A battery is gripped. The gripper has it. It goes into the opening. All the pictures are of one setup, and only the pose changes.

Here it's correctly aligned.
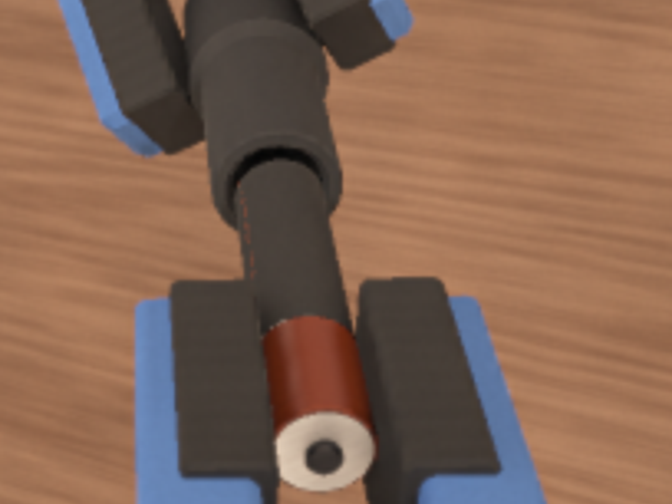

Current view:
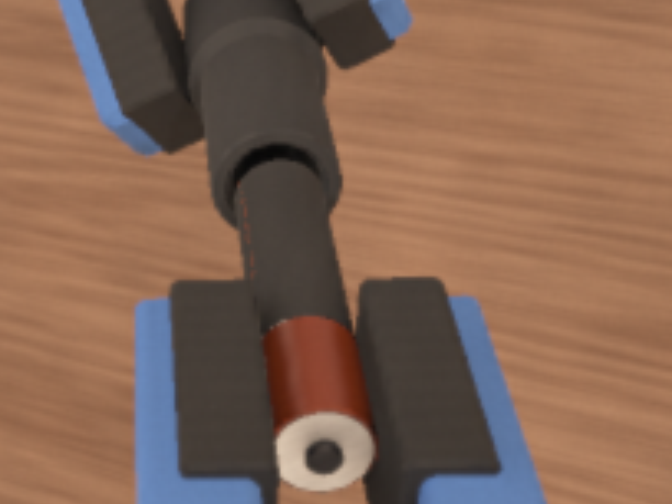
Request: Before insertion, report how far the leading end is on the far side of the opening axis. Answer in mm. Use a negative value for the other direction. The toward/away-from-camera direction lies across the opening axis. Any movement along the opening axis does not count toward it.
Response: -0.2
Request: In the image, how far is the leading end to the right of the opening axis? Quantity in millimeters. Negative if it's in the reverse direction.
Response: 0.1
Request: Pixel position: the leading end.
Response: (278, 196)
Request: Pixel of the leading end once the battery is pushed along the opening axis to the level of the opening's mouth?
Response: (276, 185)

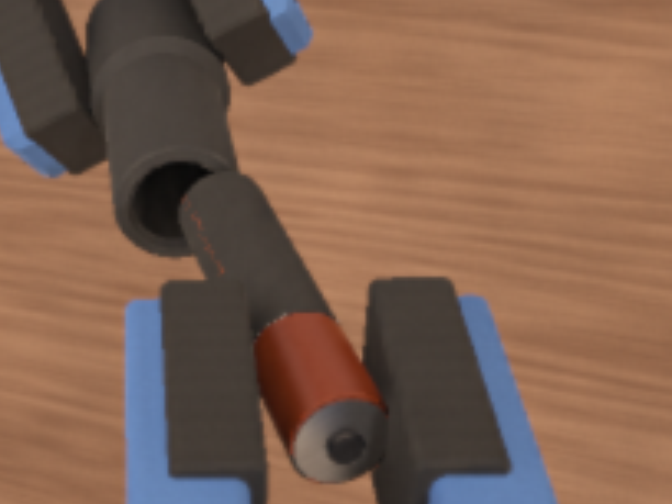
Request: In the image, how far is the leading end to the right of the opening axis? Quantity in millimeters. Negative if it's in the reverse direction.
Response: 4.8
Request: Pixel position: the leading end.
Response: (221, 209)
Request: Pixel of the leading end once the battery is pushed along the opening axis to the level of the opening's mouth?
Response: (219, 199)

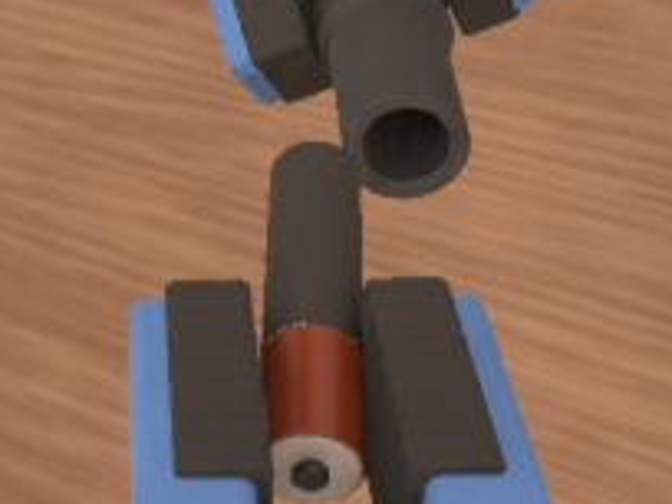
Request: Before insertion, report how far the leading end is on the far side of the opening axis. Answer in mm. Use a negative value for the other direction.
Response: -5.8
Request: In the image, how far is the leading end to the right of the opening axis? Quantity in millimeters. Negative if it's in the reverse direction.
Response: -11.2
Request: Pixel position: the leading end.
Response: (315, 174)
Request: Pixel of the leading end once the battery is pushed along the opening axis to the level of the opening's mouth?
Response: (309, 123)

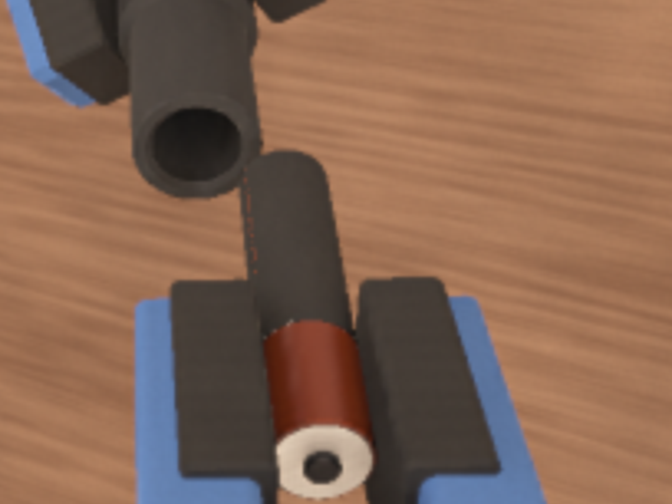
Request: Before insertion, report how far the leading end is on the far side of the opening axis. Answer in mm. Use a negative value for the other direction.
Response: 2.4
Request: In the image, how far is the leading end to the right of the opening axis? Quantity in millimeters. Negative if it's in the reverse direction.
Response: 9.6
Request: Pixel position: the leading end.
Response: (283, 184)
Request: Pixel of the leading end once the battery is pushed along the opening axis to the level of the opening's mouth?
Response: (278, 156)

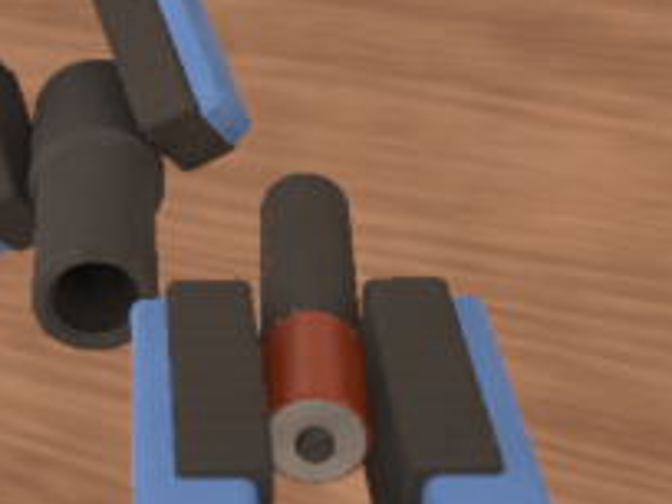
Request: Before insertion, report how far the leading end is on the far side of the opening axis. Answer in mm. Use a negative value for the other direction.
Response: -11.3
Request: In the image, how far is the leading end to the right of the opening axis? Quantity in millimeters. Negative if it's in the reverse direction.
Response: 26.1
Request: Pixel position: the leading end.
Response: (304, 210)
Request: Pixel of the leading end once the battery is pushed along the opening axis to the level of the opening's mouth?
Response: (304, 207)

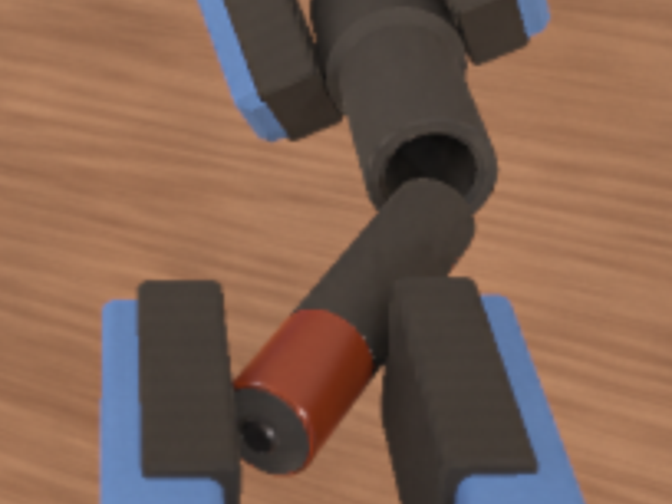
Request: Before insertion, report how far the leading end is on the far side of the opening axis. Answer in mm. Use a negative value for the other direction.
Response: 2.3
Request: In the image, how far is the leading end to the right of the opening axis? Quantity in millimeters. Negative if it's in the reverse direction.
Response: -1.3
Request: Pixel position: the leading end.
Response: (433, 217)
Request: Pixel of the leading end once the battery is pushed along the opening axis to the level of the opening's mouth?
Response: (426, 196)
